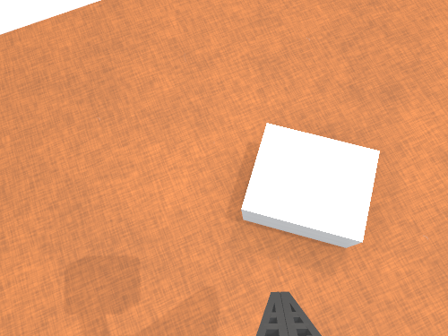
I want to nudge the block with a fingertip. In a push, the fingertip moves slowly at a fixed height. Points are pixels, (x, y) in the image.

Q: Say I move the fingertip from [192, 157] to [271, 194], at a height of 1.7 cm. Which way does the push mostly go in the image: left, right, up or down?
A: right

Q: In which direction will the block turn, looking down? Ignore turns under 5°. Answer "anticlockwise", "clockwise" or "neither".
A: anticlockwise
